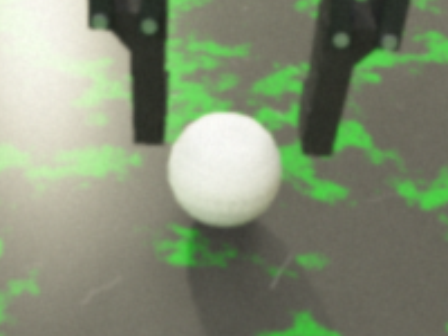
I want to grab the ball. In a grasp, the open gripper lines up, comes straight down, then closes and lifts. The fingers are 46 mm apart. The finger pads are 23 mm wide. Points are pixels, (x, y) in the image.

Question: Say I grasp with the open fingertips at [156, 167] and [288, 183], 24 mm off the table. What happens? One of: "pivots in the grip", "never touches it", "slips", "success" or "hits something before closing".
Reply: success
